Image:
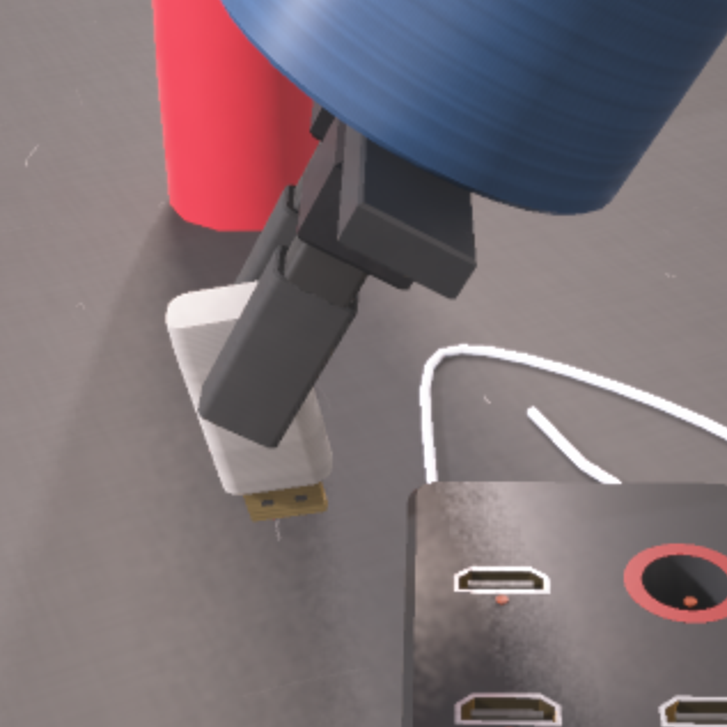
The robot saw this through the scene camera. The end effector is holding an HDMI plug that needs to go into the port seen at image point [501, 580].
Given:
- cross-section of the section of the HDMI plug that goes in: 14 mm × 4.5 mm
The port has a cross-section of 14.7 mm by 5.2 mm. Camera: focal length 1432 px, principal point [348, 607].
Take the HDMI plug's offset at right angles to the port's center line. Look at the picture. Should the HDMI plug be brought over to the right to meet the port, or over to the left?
right
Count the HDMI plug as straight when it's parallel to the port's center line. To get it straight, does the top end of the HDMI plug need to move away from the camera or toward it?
Away
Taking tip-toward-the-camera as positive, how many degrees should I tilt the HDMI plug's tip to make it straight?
6 degrees
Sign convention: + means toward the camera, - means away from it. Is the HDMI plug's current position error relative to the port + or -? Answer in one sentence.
The error is -.
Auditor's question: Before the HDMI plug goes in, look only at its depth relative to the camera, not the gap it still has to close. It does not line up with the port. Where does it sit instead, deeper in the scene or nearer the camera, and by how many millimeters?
Deeper in the scene, 18.7 mm
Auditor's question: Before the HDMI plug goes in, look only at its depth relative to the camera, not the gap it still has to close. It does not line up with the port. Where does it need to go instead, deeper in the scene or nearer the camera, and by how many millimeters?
Nearer the camera, 18.7 mm
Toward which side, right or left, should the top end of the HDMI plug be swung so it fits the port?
right
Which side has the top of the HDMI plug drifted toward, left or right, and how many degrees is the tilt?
Left, 10°
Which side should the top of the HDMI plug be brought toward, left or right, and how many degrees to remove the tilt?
Right, 10°
